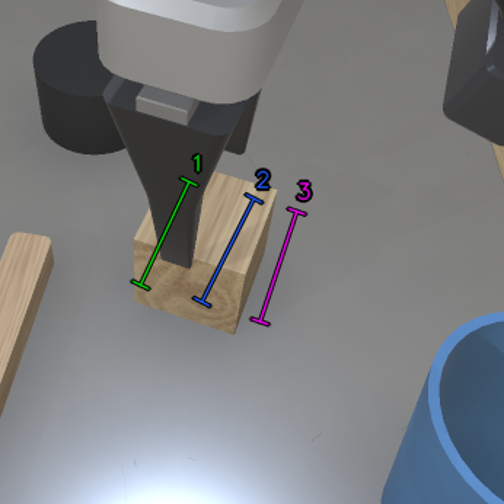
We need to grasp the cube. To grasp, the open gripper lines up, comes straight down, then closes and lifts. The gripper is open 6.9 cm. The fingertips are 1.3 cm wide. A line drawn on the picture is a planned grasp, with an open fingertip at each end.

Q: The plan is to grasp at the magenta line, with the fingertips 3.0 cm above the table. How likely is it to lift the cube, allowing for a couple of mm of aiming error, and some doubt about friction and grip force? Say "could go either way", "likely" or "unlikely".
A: unlikely
